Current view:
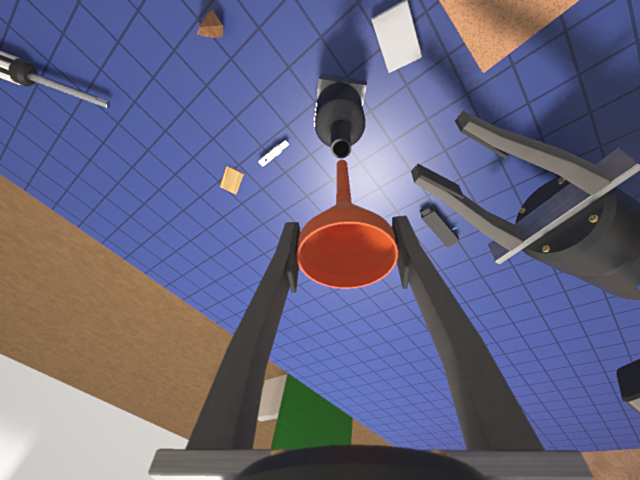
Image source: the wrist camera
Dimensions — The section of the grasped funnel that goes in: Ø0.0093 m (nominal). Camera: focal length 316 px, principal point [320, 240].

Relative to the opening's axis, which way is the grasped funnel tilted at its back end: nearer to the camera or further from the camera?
further
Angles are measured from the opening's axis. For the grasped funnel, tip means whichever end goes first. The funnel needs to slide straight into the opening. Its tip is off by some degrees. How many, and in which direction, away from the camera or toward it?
4 degrees, toward the camera.
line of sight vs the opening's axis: 25°
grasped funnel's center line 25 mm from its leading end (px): [343, 186]
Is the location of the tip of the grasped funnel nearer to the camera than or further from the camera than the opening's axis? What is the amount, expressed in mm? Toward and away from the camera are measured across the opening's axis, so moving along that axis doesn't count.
10.4 mm further
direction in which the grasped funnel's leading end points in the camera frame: [0.02, -0.71, 0.70]
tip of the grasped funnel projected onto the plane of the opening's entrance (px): [341, 163]
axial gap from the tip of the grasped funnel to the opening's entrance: 1.8 mm
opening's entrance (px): [341, 148]
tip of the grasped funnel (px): [341, 164]
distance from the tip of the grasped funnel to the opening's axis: 10.4 mm
